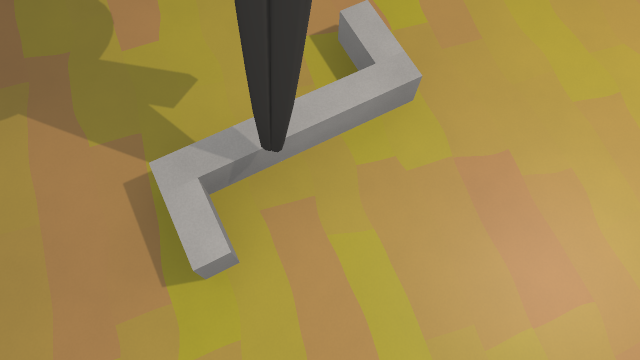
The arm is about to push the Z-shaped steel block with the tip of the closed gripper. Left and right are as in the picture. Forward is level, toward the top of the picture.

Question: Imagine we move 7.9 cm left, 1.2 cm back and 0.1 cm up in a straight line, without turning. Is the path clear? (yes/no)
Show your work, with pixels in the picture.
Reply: Path of the gripper's tip: (272, 147) to (65, 174)
Height above the table: 3.1 cm to 3.2 cm
Nothing is in the way.
Answer: yes
